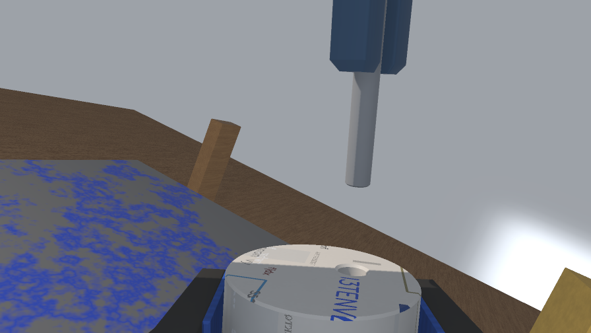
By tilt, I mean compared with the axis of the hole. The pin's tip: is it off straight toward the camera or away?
Away, by 9°.

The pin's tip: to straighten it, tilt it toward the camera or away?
Toward, by 9°.
